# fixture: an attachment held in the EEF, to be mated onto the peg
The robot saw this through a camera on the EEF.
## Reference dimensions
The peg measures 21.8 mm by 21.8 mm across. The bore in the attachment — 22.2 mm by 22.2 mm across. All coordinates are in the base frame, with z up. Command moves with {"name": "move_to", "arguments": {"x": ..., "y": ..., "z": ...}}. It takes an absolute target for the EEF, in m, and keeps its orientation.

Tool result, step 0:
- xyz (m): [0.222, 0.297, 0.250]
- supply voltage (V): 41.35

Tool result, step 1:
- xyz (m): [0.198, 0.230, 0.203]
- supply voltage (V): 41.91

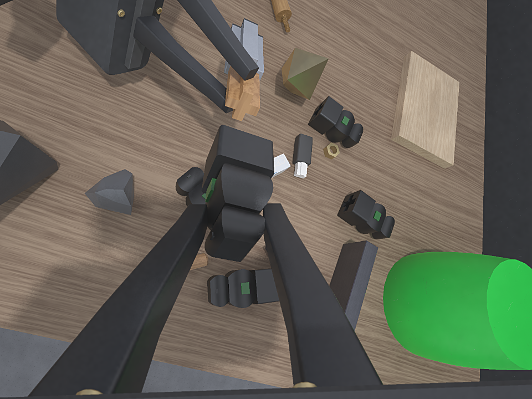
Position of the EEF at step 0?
[0.222, 0.297, 0.250]
